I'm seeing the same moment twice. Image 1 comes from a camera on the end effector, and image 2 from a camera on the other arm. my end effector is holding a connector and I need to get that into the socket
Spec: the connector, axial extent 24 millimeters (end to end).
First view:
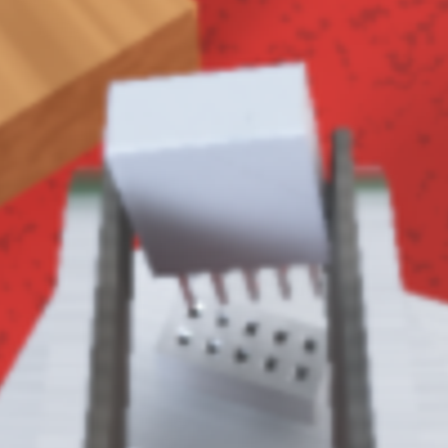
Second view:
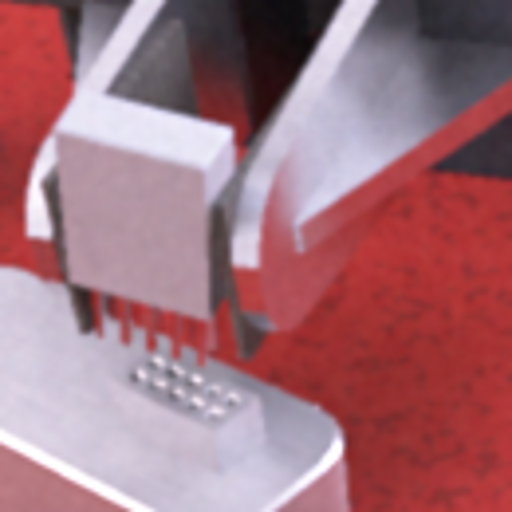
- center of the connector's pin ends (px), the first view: (255, 284)
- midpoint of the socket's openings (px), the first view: (245, 341)
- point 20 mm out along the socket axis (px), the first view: (241, 223)
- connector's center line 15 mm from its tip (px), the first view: (225, 179)
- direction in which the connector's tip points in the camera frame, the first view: [0.14, 0.63, 0.76]
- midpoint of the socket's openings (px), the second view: (183, 388)
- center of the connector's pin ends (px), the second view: (157, 341)
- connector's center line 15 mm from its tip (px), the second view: (148, 212)
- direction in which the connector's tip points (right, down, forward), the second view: [-0.06, 0.64, 0.77]
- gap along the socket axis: 7 mm
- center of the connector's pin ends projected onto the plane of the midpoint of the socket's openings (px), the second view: (167, 398)
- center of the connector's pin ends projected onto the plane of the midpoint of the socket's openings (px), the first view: (256, 321)
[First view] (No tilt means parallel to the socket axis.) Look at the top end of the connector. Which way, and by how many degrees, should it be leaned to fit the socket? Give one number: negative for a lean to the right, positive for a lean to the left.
-8°
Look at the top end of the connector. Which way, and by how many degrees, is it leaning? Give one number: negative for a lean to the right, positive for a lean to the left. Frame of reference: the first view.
+8°
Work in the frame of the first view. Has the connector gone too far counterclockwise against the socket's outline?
Yes
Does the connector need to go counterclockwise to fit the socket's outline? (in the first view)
No
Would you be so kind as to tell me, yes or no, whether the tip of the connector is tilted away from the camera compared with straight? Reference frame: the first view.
No
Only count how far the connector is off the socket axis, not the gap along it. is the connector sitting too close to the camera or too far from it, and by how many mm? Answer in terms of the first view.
too far from the camera, 2 mm
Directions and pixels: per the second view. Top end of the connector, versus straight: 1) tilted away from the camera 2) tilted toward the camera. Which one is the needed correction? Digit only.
1
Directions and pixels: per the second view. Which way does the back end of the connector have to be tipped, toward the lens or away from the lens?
Away from the lens
